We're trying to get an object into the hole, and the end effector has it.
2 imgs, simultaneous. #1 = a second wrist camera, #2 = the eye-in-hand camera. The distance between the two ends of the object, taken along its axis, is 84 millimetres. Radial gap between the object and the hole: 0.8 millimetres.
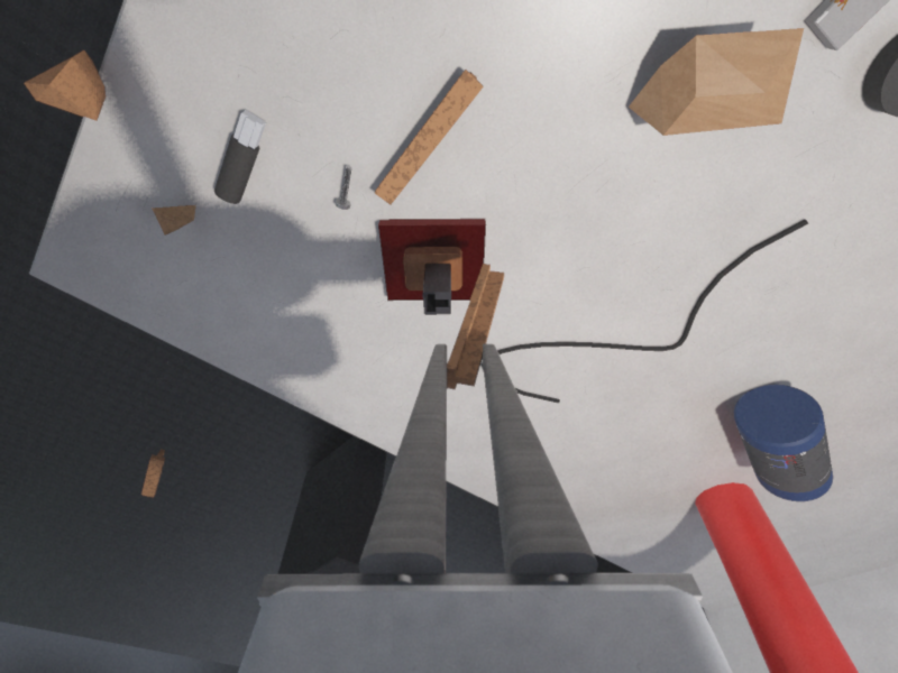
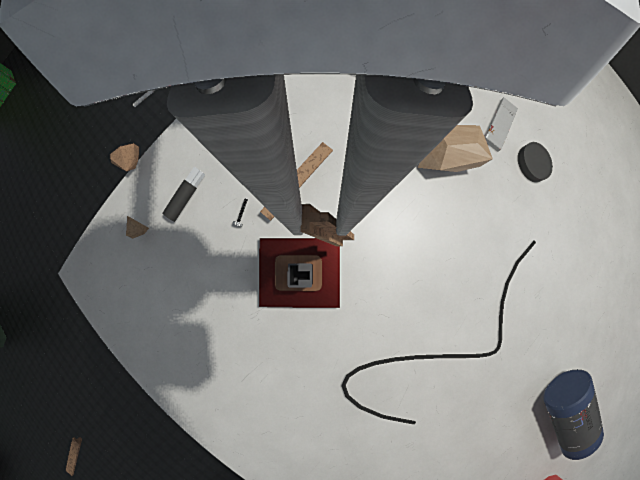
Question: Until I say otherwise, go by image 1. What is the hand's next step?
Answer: Swing the object's back end 13.9° right, pivoting on its tip. Move the object 33.3 mm left and 24.3 mm farther from the camera. Then push it straight in.
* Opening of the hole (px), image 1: [437, 303]
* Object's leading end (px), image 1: [493, 274]
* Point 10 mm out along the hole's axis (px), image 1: [436, 313]
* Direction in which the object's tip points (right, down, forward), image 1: [0.24, -0.62, 0.75]
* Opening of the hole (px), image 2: [299, 275]
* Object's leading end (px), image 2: [345, 237]
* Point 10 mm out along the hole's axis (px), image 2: [298, 275]
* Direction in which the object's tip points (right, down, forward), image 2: [0.24, 0.09, 0.97]
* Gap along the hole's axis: 7.8 mm
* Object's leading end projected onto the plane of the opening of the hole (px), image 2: [345, 238]
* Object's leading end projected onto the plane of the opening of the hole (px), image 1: [492, 266]
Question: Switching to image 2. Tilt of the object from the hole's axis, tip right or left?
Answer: Right
